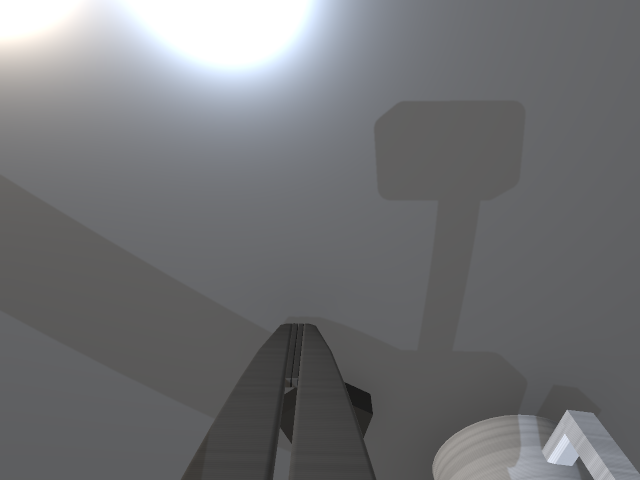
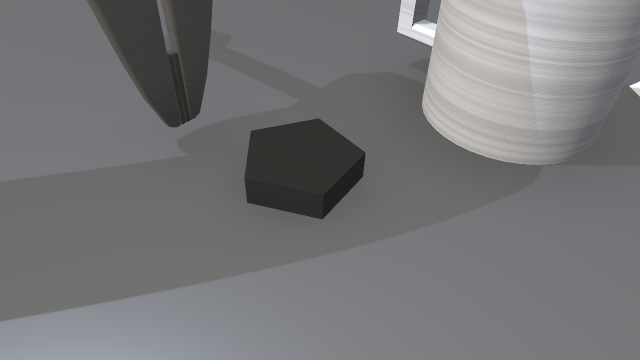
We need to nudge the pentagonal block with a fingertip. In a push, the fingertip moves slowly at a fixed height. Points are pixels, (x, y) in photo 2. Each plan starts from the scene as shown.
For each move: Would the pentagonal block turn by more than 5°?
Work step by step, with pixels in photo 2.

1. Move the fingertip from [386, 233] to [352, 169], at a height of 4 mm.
Center of mass: [300, 165]
Looking along the push, its line passes 20 mm right of the center of mass.
Pushing on the right turns it counterclockwise.
Answer: Yes

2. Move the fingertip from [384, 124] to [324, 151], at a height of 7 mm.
Center of mass: [300, 165]
The line of the push goes through the center of mass.
That leaves almost no lever to turn it.
Answer: No

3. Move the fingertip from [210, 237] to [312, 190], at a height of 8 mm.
Center of mass: [300, 165]
Looking along the push, its line passes 16 mm right of the center of mass.
Pushing on the right turns it counterclockwise.
Answer: Yes

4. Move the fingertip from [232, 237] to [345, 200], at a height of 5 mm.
Center of mass: [300, 165]
Looking along the push, its line passes 24 mm right of the center of mass.
Pushing on the right turns it counterclockwise.
Answer: Yes
